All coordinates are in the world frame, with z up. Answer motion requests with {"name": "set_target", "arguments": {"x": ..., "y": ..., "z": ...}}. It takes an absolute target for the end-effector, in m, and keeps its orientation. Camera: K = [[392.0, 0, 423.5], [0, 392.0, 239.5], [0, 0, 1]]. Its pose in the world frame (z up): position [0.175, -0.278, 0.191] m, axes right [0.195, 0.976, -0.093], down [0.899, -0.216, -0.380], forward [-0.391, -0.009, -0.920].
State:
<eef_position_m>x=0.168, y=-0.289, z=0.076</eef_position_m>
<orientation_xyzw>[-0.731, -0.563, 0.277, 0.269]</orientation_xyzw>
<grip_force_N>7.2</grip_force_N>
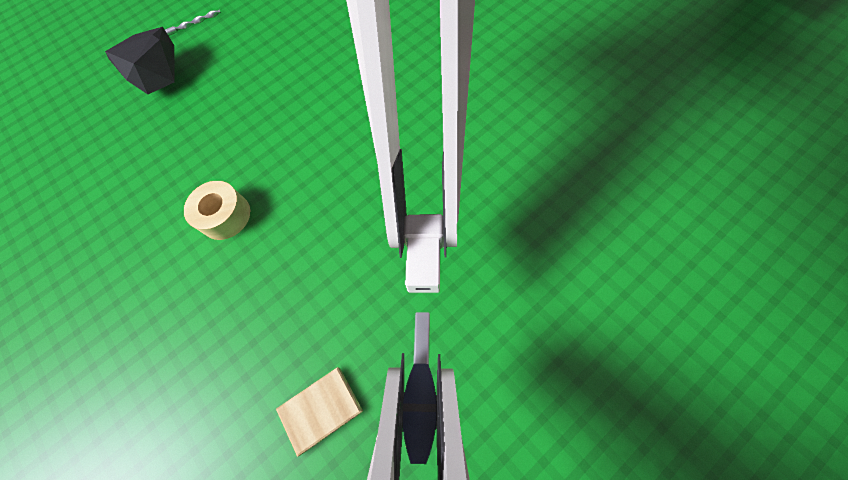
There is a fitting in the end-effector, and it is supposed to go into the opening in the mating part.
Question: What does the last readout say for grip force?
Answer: 7.2 N
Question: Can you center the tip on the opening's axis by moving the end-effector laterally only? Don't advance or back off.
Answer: {"name": "set_target", "arguments": {"x": 0.168, "y": -0.289, "z": 0.076}}
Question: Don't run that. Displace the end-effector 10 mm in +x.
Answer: {"name": "set_target", "arguments": {"x": 0.178, "y": -0.289, "z": 0.076}}
